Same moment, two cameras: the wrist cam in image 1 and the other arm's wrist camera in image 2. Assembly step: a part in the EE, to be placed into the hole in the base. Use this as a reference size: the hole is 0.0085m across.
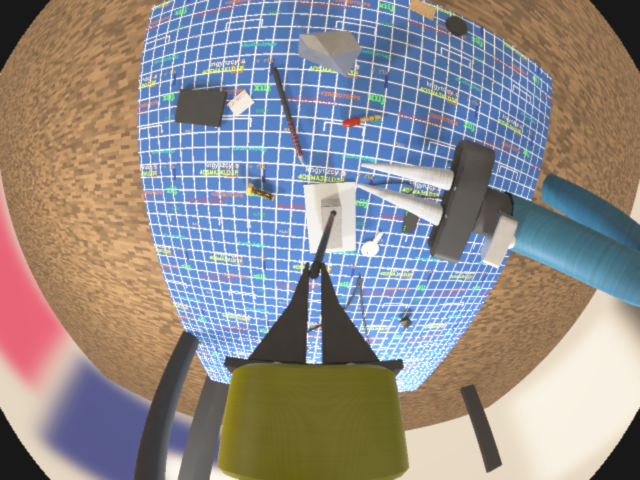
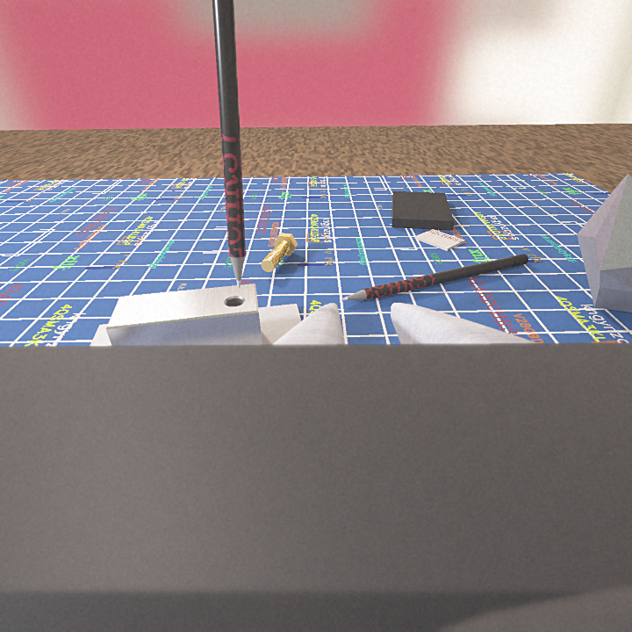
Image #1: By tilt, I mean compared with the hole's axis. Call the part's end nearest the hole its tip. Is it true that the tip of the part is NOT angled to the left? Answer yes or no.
yes
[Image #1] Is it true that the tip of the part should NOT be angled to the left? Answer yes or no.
no
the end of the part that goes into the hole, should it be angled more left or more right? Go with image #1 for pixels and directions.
left
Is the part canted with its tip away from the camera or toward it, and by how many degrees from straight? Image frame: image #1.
Tip away from the camera, 5°
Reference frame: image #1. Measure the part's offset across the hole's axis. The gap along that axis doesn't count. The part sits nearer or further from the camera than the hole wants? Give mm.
Nearer, 3.1 mm.
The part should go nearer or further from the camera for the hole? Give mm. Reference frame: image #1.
Further, 3.1 mm.
